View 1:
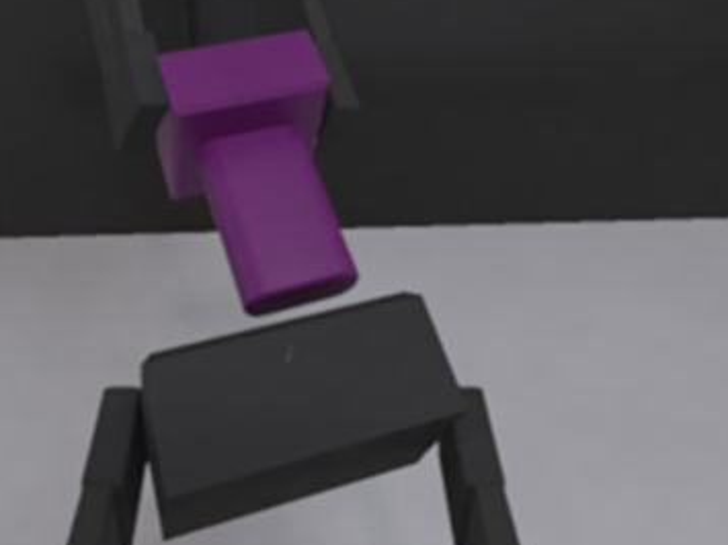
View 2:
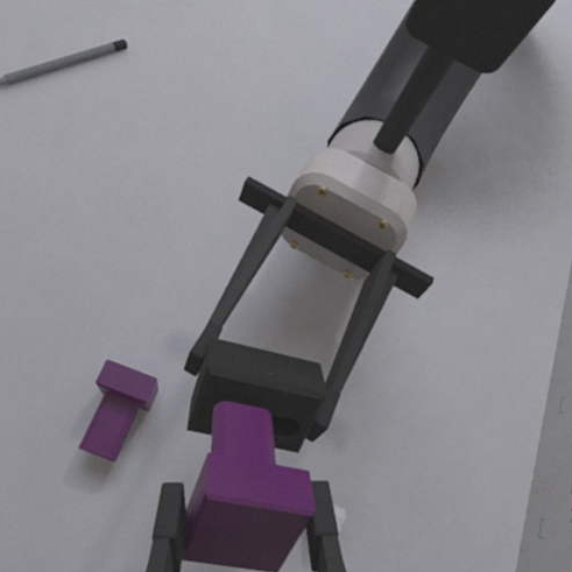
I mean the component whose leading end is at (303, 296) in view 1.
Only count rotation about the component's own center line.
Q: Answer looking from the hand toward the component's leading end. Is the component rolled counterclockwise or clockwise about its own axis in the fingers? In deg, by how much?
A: 17.1° clockwise

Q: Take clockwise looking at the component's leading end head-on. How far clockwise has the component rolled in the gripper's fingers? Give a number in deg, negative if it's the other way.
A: -17.1

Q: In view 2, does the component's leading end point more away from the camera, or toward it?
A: Away
